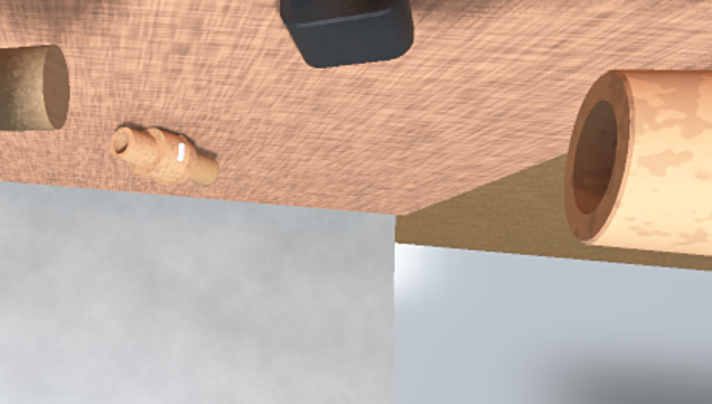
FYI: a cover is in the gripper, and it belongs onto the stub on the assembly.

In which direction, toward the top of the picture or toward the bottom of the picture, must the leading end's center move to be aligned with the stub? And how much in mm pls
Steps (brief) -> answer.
Leading end at [593, 157], stub at [56, 87]
Gap along the axis ≈ 62.5 mm
Pushed straight on, it lands at [48, 163]
Its miss has a component of 75.6 px toward the bottom of the picture
Scale that way ≈ 7.16 px/mm
Offset = 75.6 / 7.16 = 10.6 mm
Answer: up, 10.6 mm

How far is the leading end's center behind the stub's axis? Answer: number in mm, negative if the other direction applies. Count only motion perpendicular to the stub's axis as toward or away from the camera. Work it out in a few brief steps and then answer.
Leading end at [593, 157], stub at [56, 87]
Gap along the axis ≈ 62.5 mm
Pushed straight on, it lands at [48, 163]
Its miss has a component of 10.2 px toward the viewer
Scale that way ≈ 2.33 px/mm
Offset = 10.2 / 2.33 = 4.4 mm
Answer: -4.4

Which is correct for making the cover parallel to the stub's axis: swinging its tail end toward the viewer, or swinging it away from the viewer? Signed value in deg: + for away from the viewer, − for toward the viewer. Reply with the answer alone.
4

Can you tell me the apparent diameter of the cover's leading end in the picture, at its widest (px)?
177 px

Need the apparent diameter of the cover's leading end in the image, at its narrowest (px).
61 px

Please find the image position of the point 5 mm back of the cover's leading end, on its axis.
[651, 160]

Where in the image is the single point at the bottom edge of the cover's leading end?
[578, 242]

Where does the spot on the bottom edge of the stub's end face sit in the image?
[58, 129]
